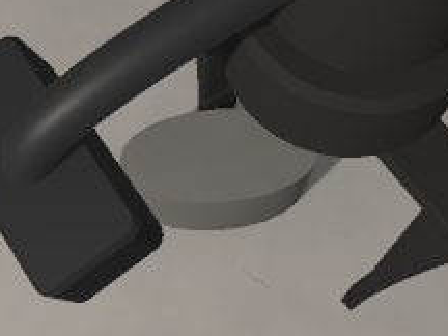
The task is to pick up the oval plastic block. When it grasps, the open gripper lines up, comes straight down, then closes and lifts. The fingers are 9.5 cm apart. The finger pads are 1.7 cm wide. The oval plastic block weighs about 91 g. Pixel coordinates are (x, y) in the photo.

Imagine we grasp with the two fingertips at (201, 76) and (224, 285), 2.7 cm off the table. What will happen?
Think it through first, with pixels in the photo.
Way in: clear.
The fingers overlap it by 1.1 cm from their tips.
Width at the pads: 4.1 cm
Once gripped, the pads press on it head-on.
Weight: about 91 g
Center of mass: (217, 171), 0.3 cm horizontally from the middle of where it's gripped
The pads can hold that.
Answer: It's held firmly, and lifts cleanly.
